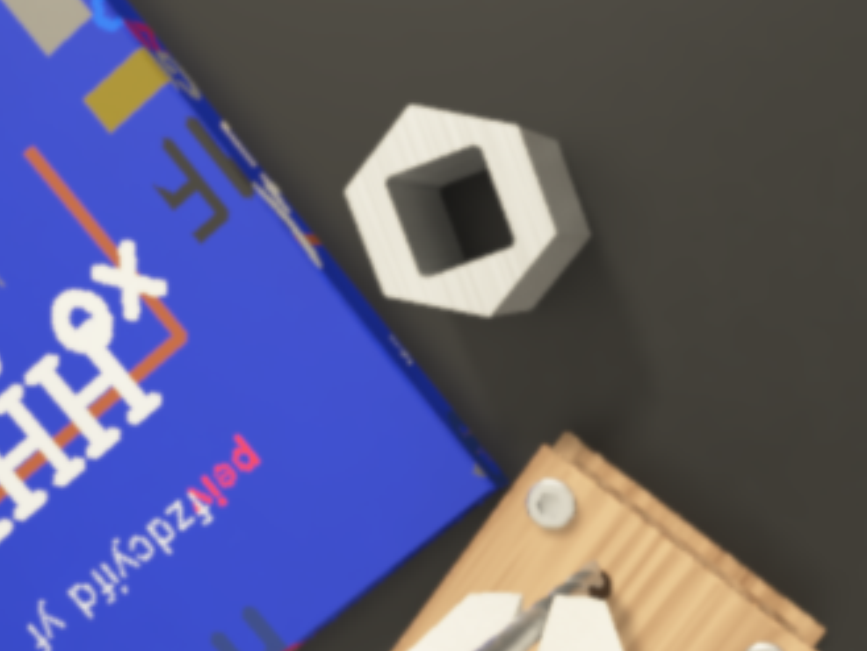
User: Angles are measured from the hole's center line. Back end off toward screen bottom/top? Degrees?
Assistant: Toward screen top, 2°

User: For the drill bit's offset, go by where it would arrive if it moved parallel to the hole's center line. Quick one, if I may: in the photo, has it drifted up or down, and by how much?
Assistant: Up, 2 mm
